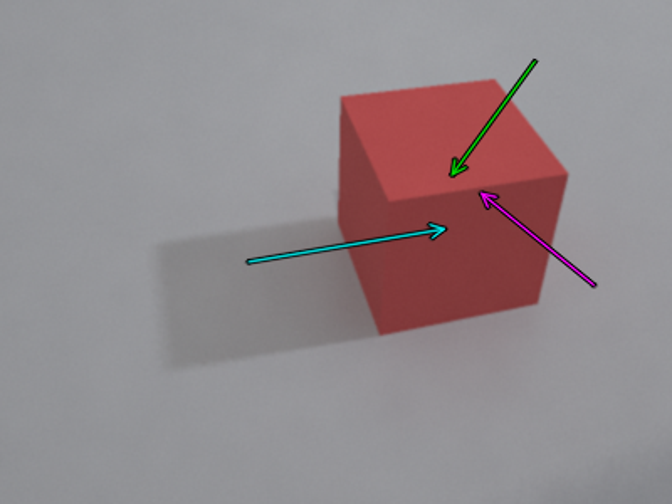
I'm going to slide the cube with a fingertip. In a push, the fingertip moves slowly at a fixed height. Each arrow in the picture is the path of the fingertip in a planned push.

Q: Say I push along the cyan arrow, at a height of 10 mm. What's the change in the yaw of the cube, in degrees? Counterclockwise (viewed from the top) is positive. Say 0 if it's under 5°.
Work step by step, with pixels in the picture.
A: The push goes from [248, 261] to [444, 229].
In the picture, it goes mostly right.
The center of mass is at [440, 201]. Projected to the push's height, it's at [436, 230].
The push's line passes through the center of mass.
Pushing right, through the center of mass, slides it with almost no turn.
Answer: 0
